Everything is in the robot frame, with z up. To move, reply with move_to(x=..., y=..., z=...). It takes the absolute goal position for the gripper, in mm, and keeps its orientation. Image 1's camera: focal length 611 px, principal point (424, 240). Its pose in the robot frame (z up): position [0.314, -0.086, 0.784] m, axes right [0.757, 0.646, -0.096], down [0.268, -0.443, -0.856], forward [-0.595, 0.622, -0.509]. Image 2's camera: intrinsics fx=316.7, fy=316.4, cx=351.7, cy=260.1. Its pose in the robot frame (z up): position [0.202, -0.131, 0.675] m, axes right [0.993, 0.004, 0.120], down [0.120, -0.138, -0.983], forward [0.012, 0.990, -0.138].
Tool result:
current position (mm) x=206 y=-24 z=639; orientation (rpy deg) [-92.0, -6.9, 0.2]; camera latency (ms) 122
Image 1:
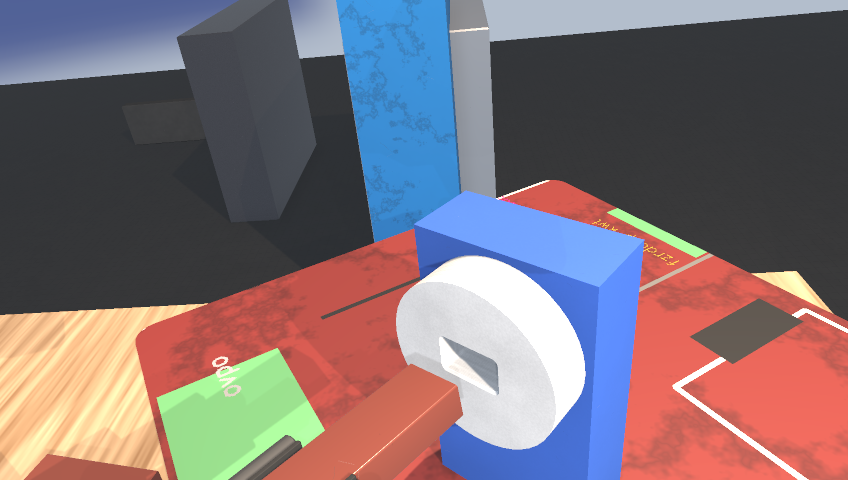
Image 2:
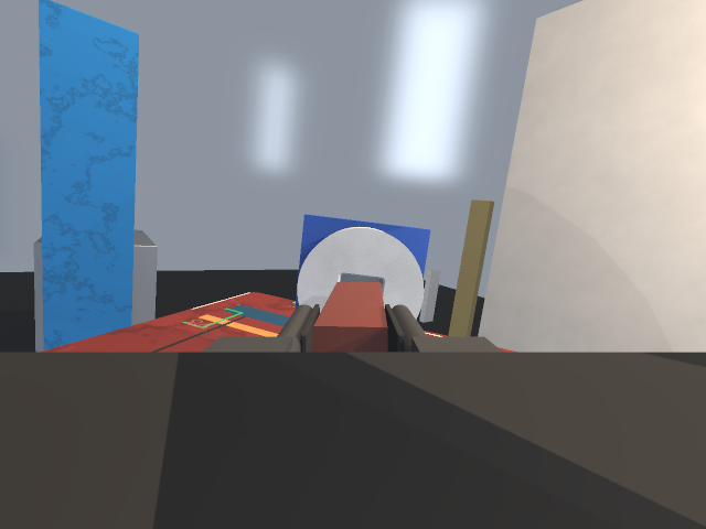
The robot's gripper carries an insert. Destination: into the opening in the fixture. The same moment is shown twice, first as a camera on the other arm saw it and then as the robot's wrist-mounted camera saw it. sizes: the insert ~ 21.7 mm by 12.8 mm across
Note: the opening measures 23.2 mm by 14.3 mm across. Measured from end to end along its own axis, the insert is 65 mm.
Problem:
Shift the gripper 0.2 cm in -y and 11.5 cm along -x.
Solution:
move_to(x=91, y=-26, z=639)
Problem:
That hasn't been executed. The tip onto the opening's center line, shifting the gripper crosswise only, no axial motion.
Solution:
move_to(x=207, y=-24, z=638)
